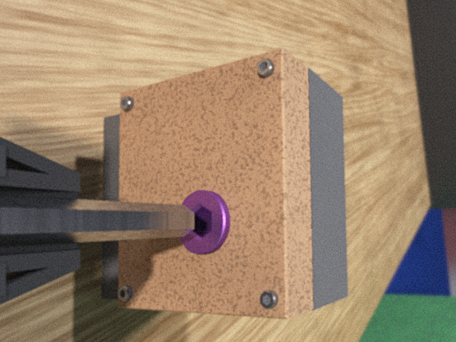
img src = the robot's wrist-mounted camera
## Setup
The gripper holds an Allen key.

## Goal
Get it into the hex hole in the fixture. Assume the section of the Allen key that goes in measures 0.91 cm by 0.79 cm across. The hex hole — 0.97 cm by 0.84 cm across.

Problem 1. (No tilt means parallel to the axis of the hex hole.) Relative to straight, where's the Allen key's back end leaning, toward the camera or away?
It's leaning toward the camera.
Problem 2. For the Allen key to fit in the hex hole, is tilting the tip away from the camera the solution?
No
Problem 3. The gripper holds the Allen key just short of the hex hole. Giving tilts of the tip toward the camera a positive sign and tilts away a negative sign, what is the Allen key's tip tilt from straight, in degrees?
-2°
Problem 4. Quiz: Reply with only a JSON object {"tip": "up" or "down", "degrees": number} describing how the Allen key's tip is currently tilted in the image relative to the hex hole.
{"tip": "up", "degrees": 2}
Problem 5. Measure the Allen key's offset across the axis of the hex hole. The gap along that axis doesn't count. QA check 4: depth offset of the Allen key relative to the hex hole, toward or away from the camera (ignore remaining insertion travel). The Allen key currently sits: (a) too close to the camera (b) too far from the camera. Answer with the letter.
a
